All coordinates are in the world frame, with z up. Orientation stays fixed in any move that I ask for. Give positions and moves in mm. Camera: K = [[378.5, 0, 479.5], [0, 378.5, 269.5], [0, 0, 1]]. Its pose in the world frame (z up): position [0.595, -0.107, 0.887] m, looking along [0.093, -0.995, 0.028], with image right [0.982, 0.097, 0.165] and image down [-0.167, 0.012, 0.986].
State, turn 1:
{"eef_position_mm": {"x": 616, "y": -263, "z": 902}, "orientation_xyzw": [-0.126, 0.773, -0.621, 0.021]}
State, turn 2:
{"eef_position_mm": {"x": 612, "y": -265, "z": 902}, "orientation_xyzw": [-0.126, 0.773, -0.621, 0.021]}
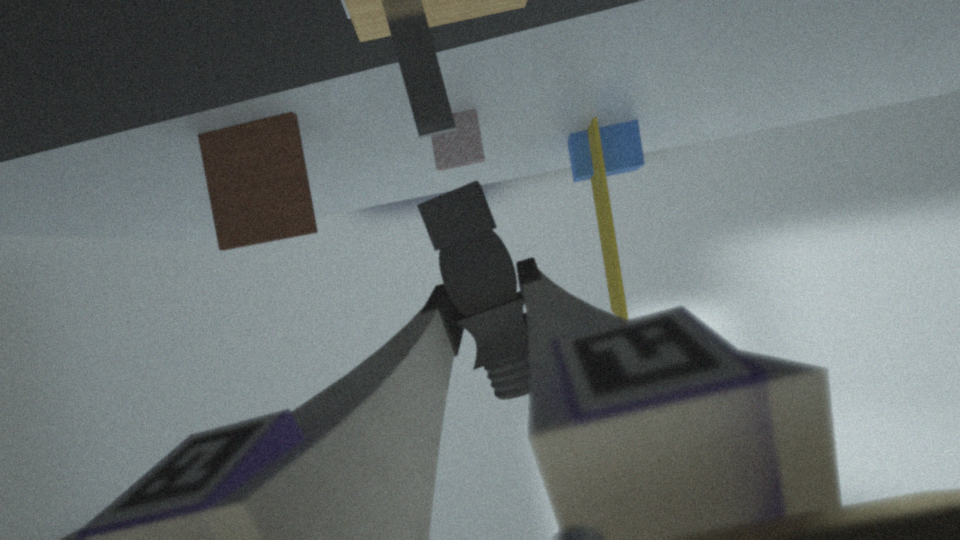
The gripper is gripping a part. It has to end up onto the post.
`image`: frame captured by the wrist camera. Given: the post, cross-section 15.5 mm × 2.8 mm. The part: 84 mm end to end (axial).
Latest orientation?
[-0.126, 0.773, -0.621, 0.021]
